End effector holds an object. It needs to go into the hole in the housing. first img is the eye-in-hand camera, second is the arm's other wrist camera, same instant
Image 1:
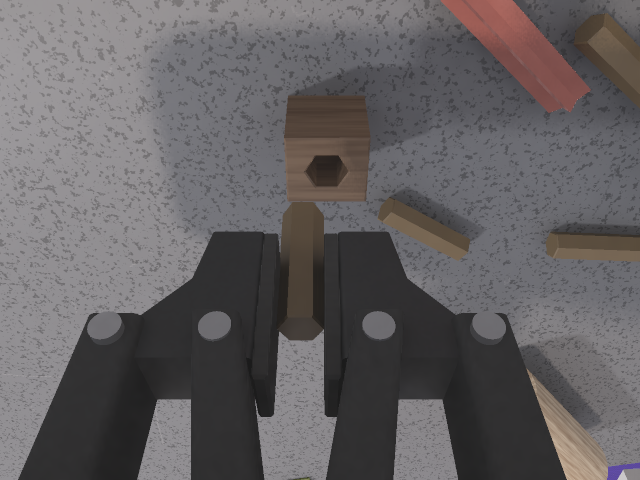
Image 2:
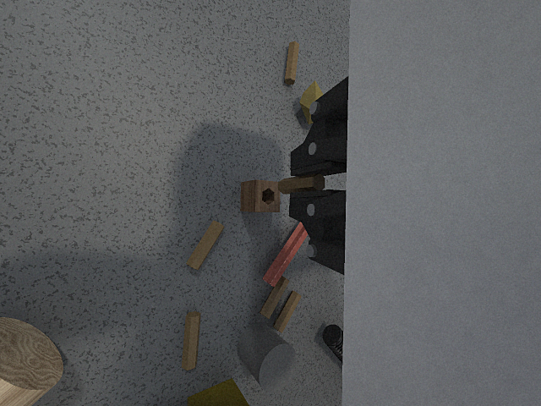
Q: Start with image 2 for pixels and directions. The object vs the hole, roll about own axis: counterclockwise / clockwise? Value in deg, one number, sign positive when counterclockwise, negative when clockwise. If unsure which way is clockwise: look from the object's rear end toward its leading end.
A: 0
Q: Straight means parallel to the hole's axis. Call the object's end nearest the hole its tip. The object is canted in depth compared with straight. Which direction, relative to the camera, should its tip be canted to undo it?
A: Toward the camera
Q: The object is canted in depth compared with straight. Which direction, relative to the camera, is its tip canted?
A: Away from the camera
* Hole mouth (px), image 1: (327, 172)
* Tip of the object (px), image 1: (303, 214)
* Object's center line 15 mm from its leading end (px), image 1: (301, 272)
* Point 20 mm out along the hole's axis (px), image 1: (328, 232)
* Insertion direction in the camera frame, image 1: [0.00, -0.67, 0.75]
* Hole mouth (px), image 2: (268, 196)
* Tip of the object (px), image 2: (283, 186)
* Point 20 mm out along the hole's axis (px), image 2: (290, 195)
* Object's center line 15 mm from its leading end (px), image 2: (301, 184)
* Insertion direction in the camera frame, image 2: [-0.55, -0.01, 0.84]
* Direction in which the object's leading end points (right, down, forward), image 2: [-0.49, -0.01, 0.87]
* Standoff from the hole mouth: 14.2 mm
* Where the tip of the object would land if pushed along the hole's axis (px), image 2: (268, 187)
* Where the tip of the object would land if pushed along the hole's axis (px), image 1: (304, 172)
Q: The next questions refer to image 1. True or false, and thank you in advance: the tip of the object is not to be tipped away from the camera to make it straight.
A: False
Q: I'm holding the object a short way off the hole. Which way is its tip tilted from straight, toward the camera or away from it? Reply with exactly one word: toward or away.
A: toward
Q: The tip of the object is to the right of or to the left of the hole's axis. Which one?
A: Left
